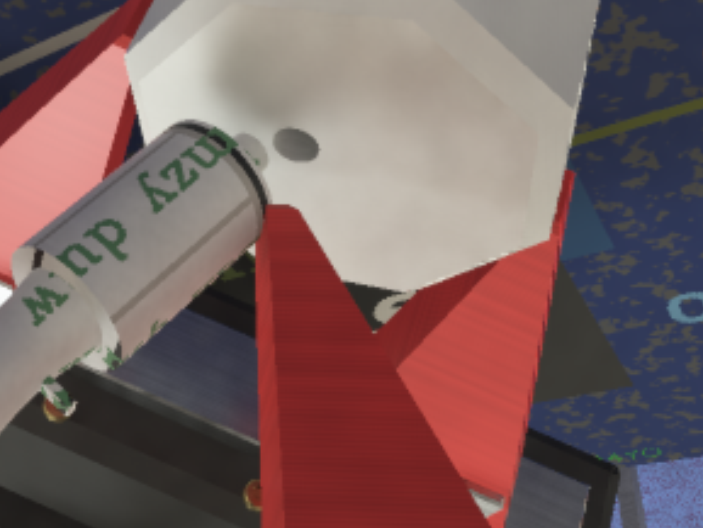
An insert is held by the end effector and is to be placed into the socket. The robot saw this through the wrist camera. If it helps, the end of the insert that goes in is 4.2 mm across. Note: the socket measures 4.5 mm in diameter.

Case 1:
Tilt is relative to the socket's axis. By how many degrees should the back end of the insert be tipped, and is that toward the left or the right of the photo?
22°, toward the right.
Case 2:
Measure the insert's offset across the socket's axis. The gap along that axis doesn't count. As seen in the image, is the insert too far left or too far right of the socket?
Too far left
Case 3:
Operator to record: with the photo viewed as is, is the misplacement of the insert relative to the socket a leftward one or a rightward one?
Leftward
